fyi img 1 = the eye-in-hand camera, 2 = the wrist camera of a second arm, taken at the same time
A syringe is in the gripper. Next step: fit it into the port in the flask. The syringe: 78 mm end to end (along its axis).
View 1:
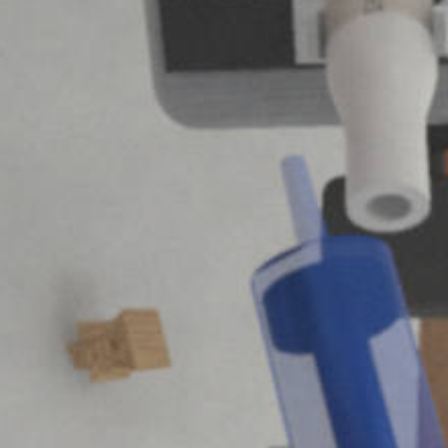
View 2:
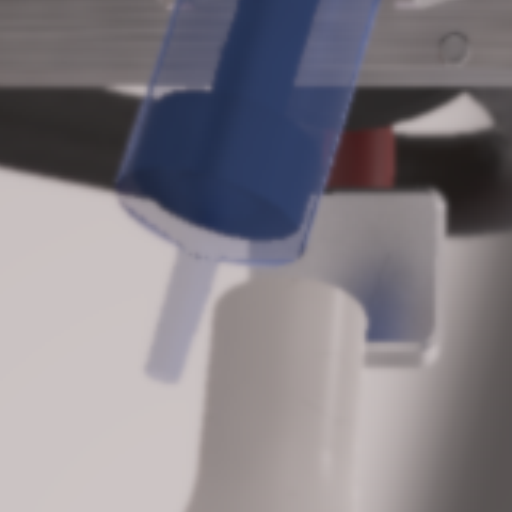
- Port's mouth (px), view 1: [388, 208]
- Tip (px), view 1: [292, 161]
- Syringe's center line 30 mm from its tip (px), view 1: [347, 373]
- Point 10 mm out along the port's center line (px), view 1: [391, 267]
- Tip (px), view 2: [161, 377]
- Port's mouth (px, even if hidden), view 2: [289, 318]
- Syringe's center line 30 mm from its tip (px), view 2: [253, 83]
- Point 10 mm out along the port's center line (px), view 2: [298, 211]
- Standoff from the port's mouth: 2.7 mm
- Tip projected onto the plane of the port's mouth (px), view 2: [158, 403]
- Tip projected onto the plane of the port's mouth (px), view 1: [292, 144]

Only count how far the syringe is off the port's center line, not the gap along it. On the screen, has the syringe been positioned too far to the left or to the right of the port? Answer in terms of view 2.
It has been positioned too far to the left.

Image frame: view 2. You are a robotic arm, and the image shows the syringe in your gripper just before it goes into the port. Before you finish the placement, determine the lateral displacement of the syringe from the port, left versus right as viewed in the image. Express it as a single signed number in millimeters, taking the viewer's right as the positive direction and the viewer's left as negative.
-10.3 mm

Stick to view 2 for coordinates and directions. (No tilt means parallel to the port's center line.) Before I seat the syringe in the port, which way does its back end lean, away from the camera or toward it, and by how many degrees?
Toward the camera, by 10 degrees.

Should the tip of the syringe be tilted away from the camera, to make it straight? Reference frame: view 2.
No

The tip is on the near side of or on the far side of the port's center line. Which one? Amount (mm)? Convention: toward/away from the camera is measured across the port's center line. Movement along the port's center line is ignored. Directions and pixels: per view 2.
Far side, 17.3 mm

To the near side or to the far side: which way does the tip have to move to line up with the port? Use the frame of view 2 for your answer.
Near side

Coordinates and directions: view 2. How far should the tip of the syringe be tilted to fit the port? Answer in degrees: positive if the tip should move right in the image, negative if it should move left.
+11°

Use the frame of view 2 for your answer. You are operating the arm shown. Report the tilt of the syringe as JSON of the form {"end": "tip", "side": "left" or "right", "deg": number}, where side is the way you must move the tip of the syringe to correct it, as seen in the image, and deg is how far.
{"end": "tip", "side": "right", "deg": 11}

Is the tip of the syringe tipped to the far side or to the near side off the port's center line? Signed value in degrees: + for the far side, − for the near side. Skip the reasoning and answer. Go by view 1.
-8

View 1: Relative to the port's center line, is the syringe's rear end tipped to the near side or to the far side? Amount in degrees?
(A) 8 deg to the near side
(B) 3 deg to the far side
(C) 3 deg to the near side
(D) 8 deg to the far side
D
